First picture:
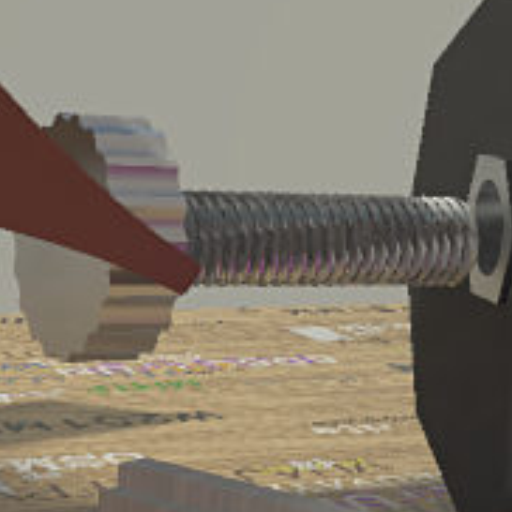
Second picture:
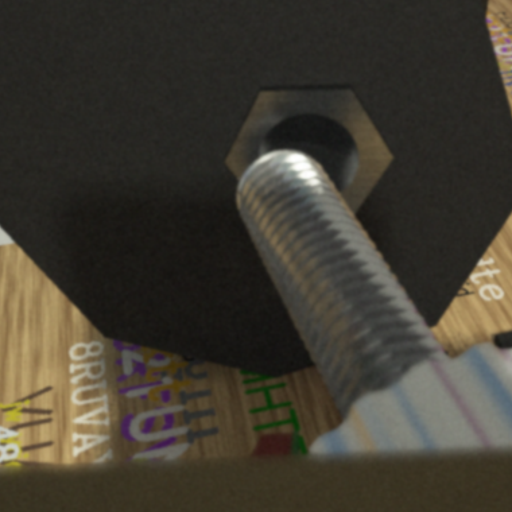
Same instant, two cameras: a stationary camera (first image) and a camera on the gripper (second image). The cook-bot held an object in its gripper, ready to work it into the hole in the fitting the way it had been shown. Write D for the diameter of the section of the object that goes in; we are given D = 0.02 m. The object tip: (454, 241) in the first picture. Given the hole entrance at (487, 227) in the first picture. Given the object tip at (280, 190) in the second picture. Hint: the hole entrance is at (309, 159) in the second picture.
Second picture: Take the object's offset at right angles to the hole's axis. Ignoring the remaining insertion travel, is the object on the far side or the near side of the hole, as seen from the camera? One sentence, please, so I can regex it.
It is on the far side.
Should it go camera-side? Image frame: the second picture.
Yes.
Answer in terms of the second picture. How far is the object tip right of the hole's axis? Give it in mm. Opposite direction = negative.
-6
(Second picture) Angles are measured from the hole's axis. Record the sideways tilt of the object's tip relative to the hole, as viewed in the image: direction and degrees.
Left, 18°
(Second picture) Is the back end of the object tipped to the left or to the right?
right
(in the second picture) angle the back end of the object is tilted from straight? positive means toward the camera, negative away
+3°
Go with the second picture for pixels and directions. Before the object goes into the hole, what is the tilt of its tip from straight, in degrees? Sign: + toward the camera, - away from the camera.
-3°
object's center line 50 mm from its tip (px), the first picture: (258, 239)
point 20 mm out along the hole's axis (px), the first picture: (400, 225)
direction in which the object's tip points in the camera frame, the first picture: [0.80, 0.04, 0.60]
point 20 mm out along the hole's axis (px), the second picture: (310, 215)
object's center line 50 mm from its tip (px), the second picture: (368, 342)
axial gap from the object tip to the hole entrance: 5 mm
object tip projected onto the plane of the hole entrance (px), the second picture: (280, 176)
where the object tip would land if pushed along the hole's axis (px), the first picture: (477, 241)
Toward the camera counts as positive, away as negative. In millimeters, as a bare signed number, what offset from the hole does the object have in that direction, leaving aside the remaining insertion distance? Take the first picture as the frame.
-7
